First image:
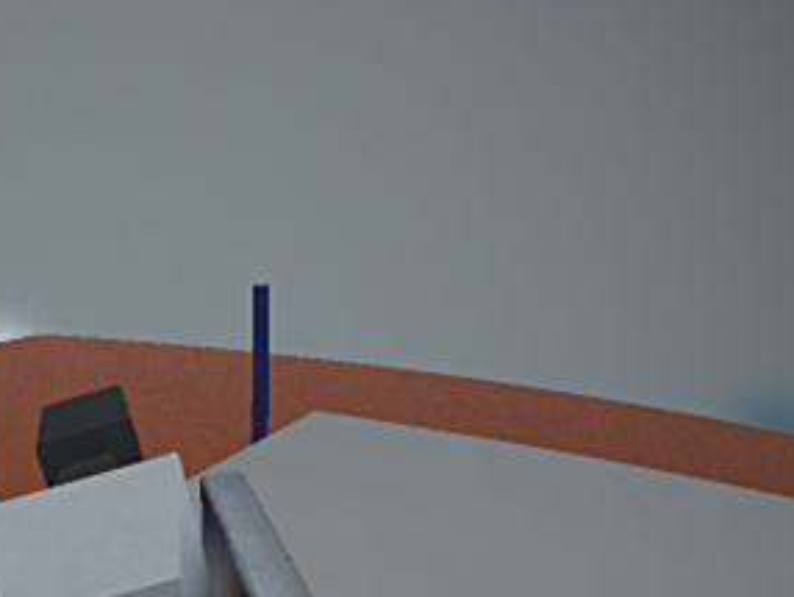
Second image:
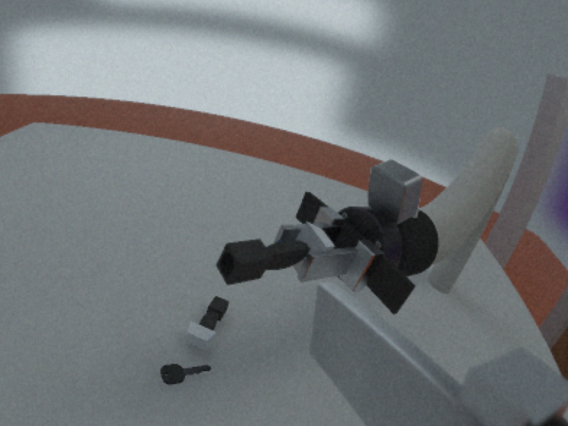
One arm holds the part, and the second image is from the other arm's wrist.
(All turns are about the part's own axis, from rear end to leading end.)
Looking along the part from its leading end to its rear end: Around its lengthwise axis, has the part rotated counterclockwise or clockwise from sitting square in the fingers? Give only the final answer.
Clockwise

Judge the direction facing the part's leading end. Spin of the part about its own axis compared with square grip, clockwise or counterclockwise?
Clockwise

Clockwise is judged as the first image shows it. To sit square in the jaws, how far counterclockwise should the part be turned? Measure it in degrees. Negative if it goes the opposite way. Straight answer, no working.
-11
